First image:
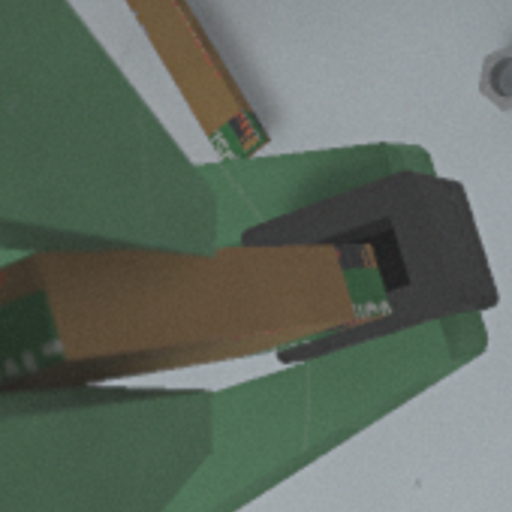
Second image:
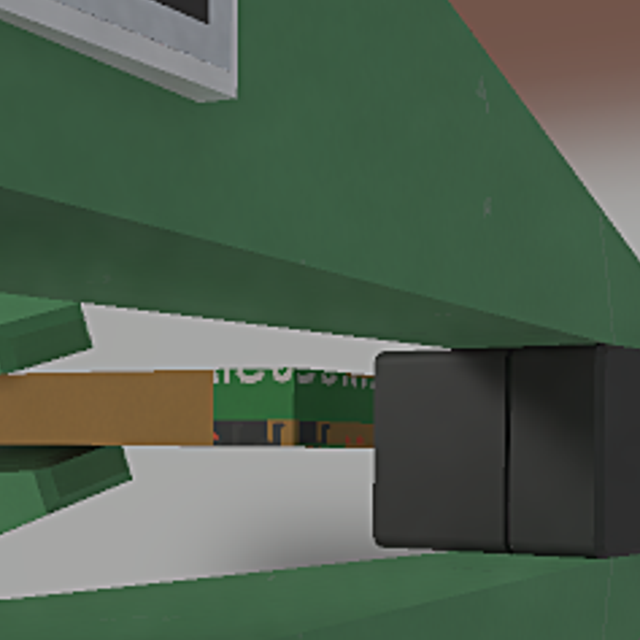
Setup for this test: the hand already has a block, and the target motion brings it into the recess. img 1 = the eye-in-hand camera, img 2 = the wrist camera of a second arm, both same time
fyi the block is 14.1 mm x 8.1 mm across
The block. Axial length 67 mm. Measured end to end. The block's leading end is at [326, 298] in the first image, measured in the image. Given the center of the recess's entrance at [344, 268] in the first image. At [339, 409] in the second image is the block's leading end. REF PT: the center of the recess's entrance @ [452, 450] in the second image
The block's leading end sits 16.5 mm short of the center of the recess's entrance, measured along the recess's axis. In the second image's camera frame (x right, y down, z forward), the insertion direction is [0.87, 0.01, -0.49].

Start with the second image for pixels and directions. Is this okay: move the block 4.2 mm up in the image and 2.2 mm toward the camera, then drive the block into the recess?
Not yet. That move goes the wrong way. Tilt the block's rear end 4 degrees away from the camera, pivoting on its leading end. Shift the block 4.2 mm down in the image and 2.2 mm toward the camera. Then guide it straight in.
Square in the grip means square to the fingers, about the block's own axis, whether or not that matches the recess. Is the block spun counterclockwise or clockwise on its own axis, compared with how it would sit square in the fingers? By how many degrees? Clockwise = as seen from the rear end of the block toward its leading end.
counterclockwise, 19 degrees
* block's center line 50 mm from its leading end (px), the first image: [91, 323]
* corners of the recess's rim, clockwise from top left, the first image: [281, 254], [389, 215], [411, 284], [301, 321]
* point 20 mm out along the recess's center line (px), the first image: [287, 268]
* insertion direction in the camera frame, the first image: [0.42, -0.04, 0.91]
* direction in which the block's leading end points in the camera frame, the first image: [0.48, -0.06, 0.88]
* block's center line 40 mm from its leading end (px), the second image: [66, 410]
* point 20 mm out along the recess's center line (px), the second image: [300, 448]
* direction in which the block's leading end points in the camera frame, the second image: [0.91, 0.01, -0.42]
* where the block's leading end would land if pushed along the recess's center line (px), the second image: [466, 408]
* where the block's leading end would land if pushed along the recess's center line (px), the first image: [370, 296]
